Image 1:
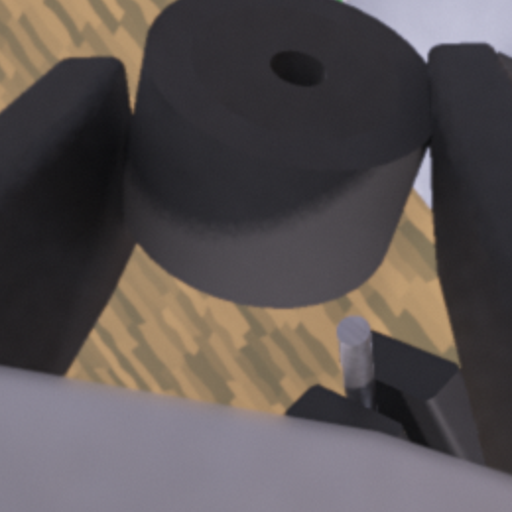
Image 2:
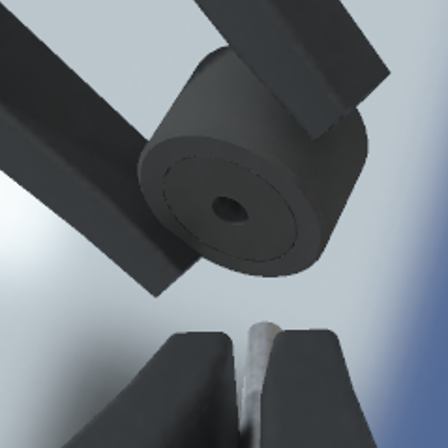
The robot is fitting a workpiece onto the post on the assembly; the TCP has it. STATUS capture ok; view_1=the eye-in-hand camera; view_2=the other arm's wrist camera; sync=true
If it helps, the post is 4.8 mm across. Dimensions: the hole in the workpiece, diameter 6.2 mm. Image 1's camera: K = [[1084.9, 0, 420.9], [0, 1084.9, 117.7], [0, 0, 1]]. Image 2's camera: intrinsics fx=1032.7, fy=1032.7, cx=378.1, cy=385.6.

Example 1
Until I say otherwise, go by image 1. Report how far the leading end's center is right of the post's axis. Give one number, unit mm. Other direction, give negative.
-9.5
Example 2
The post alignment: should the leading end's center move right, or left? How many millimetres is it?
right, 9.5 mm
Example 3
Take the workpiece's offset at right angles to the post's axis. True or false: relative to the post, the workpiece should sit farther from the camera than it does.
True
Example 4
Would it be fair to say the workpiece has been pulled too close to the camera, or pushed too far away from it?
pulled
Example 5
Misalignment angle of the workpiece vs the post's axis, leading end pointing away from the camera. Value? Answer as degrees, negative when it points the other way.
-7
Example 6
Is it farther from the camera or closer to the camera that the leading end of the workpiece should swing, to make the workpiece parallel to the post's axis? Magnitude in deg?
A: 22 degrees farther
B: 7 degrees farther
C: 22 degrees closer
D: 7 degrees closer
B
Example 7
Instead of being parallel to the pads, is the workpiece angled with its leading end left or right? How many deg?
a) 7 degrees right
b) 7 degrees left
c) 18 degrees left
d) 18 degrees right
c
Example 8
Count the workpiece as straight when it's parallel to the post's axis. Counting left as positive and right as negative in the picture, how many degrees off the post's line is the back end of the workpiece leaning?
-19°
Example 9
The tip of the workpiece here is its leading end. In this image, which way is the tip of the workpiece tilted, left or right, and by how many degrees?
Left, 19 degrees
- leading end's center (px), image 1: (258, 208)
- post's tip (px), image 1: (353, 330)
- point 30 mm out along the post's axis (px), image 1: (338, 202)
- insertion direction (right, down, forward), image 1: [0.01, 0.67, 0.75]
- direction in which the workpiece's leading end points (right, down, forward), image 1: [-0.29, 0.76, 0.58]
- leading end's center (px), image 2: (229, 211)
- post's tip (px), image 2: (265, 334)
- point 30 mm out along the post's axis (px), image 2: (275, 192)
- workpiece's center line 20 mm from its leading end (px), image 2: (275, 128)
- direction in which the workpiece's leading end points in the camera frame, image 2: [-0.31, 0.79, -0.52]
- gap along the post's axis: 32.2 mm
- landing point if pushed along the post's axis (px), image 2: (212, 362)
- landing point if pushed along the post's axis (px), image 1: (287, 346)
